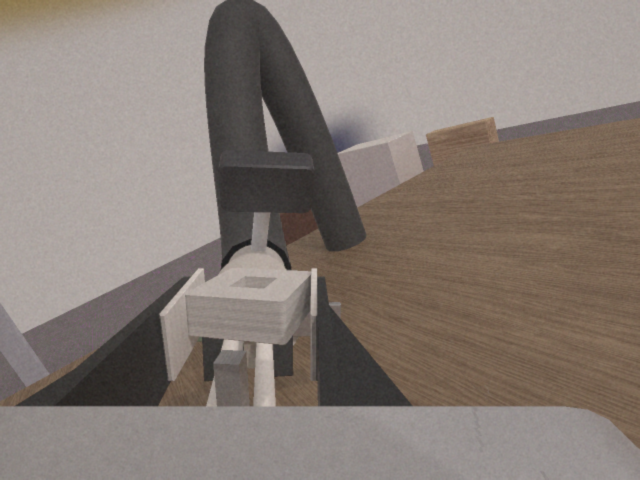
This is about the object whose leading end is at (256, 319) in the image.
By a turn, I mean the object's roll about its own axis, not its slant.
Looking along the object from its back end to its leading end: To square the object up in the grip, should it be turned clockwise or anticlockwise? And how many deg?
Anticlockwise, 15°
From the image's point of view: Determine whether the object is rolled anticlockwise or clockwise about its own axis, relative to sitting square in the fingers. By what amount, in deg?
Clockwise, 15°
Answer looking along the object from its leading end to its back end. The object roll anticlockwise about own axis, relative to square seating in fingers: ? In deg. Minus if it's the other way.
15
